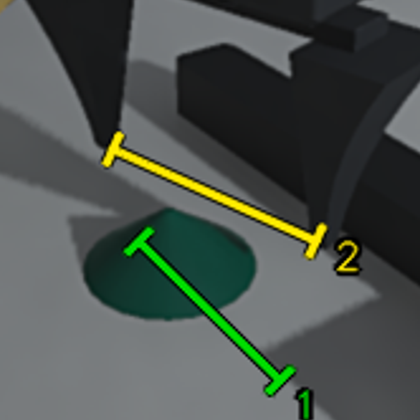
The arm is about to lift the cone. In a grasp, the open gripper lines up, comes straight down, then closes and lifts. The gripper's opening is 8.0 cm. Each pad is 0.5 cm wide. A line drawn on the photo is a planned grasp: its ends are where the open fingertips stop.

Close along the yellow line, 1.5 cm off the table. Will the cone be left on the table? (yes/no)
yes
